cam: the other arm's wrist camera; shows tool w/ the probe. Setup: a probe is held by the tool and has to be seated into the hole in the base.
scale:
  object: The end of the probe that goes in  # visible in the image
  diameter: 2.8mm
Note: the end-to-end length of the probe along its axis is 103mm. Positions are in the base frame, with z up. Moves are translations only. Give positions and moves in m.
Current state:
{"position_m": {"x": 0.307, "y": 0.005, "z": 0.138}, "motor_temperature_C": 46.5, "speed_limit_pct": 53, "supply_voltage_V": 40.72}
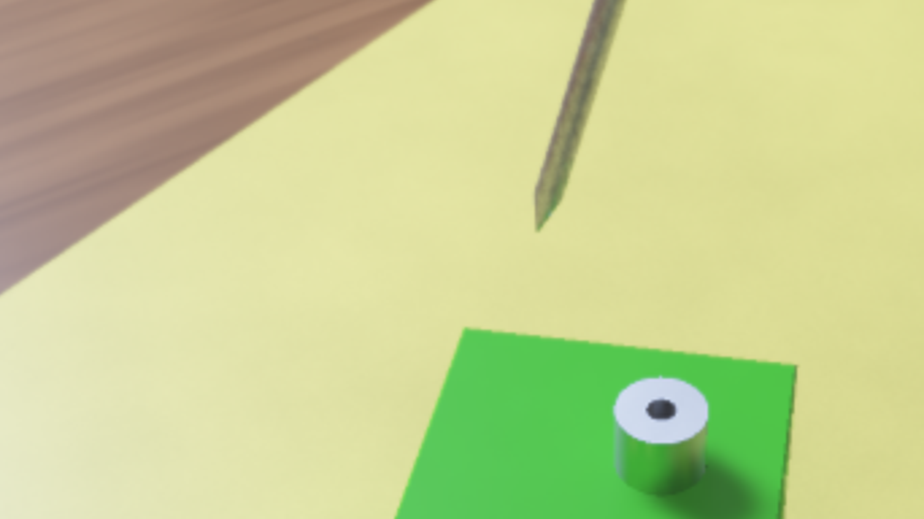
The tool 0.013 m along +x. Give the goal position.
{"x": 0.320, "y": 0.005, "z": 0.138}
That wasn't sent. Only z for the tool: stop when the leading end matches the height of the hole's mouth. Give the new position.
{"x": 0.307, "y": 0.005, "z": 0.110}
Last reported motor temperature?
46.5 C
